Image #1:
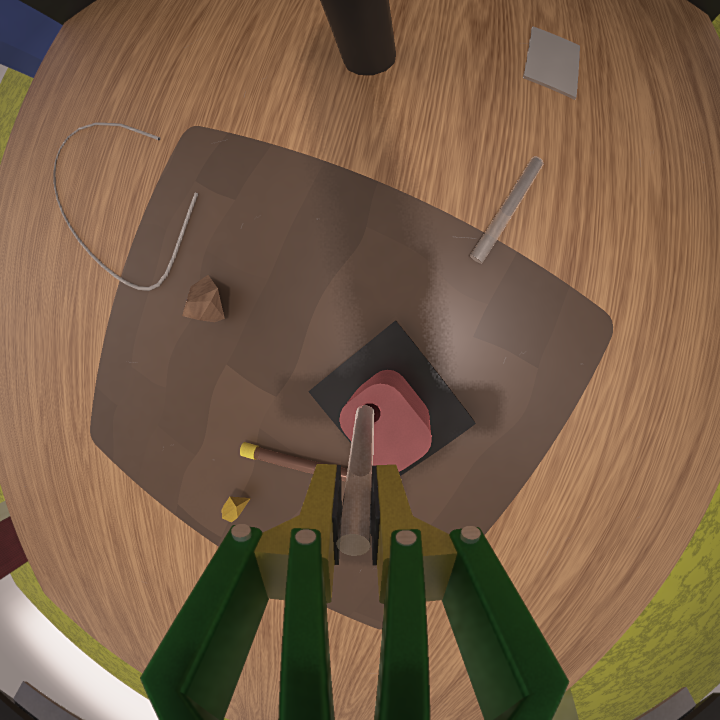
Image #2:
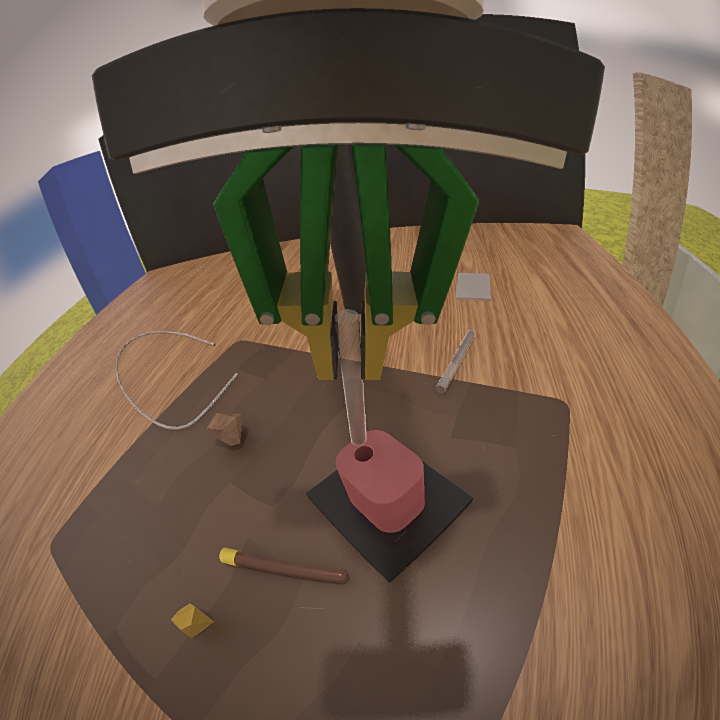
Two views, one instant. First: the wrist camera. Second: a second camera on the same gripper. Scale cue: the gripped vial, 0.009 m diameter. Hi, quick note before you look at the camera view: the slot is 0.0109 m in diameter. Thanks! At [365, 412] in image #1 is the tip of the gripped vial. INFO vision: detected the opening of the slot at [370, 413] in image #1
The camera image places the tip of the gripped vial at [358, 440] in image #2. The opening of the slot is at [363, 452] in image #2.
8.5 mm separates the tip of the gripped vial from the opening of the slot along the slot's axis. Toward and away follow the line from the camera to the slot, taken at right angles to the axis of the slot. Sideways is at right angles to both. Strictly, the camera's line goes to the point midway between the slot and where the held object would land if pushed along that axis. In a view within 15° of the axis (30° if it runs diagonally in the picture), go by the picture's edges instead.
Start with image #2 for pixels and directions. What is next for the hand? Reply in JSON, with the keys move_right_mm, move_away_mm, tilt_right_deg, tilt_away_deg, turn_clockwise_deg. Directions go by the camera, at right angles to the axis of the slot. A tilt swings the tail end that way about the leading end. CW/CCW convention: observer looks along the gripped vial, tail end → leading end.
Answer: {"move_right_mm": 0.6, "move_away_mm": -3.3, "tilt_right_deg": -5, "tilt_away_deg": 9, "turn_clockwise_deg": 0}
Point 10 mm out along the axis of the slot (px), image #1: [367, 419]
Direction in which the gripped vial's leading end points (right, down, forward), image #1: [0.05, -0.27, 0.96]
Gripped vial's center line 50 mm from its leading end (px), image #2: [353, 382]
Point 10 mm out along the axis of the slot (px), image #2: [360, 442]
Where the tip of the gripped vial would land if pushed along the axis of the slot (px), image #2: [361, 448]
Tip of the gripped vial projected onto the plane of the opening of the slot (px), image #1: [367, 407]
